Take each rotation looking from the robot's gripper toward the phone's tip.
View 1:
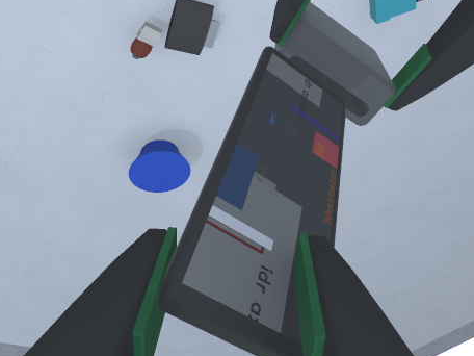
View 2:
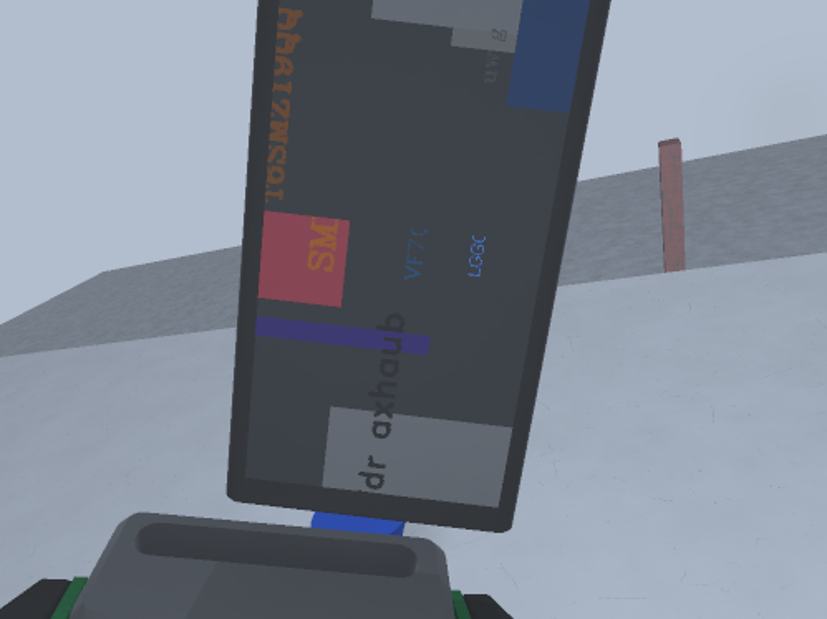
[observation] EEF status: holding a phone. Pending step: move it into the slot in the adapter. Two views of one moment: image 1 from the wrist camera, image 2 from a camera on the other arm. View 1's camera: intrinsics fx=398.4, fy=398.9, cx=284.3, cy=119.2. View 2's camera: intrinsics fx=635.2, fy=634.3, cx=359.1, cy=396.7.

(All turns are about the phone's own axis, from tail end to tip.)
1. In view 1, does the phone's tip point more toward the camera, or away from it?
Away
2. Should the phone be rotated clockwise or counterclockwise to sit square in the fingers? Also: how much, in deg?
Counterclockwise, 30°
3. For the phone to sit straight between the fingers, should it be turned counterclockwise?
Yes
